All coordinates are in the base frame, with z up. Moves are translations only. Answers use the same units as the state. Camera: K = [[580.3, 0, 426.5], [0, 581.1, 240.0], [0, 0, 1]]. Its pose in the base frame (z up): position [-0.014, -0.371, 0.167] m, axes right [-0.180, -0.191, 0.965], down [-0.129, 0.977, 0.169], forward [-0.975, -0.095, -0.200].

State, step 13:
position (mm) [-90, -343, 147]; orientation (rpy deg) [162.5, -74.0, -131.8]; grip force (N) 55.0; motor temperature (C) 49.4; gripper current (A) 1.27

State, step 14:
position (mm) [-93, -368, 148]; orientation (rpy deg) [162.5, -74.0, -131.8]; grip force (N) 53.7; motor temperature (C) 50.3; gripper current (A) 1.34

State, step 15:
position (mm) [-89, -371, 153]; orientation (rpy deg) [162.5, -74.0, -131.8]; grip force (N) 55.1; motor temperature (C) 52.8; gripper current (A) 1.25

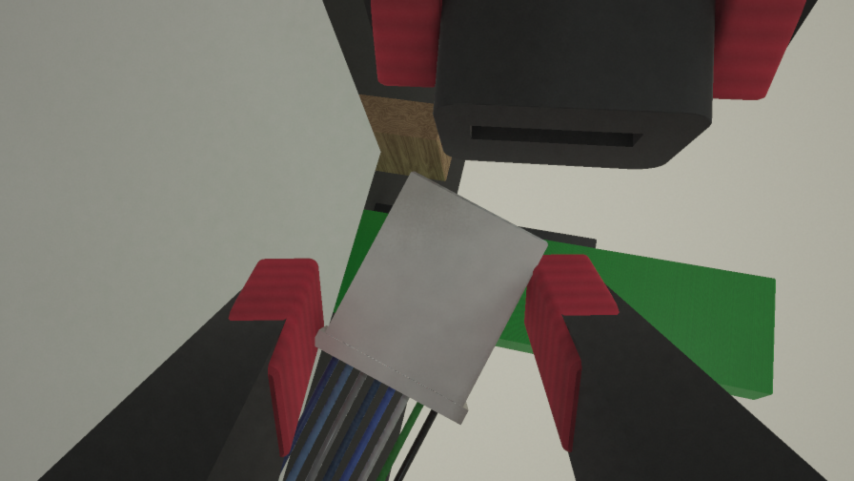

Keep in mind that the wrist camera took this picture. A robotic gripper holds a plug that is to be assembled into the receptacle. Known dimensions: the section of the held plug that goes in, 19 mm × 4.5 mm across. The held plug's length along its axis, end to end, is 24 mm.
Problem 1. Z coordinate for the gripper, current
153 mm

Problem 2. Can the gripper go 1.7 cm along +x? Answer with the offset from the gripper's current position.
[17, 0, 0]

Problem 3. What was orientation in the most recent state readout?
[162.5, -74.0, -131.8]

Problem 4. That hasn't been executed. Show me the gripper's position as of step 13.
[-90, -343, 147]
